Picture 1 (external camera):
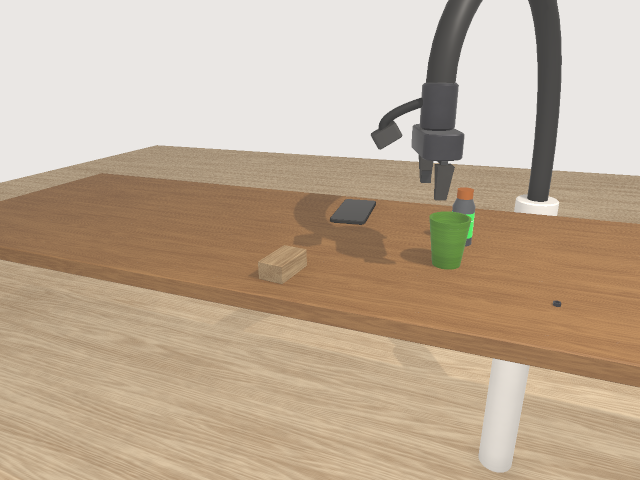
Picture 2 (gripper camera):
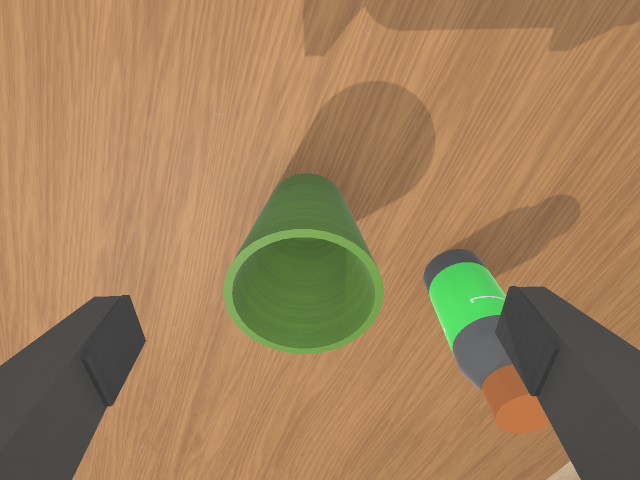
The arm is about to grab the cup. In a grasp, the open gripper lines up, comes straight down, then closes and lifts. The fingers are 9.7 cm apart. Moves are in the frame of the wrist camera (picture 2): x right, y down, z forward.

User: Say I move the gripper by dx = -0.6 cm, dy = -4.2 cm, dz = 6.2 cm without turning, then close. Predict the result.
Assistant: A finger catches its edge, and pushes it aside.

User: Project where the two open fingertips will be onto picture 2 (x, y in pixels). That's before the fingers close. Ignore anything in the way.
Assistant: (195, 190) and (418, 185)

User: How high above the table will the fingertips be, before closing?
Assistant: 4.9 cm

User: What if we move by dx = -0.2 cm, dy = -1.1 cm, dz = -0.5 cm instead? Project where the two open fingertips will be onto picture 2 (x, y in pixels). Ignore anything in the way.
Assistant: (121, 278) and (503, 270)

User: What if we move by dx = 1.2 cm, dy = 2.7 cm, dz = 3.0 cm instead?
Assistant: (215, 377) and (492, 371)

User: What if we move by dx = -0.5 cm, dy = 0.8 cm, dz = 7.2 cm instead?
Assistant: (204, 302) and (415, 297)

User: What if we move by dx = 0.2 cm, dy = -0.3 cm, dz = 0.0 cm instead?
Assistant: (145, 305) and (507, 296)

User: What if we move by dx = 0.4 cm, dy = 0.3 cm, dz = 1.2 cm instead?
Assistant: (173, 320) and (496, 313)

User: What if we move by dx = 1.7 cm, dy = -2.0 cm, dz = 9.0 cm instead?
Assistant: (258, 241) and (449, 237)

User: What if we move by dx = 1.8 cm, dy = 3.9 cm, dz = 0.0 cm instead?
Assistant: (207, 465) and (569, 456)
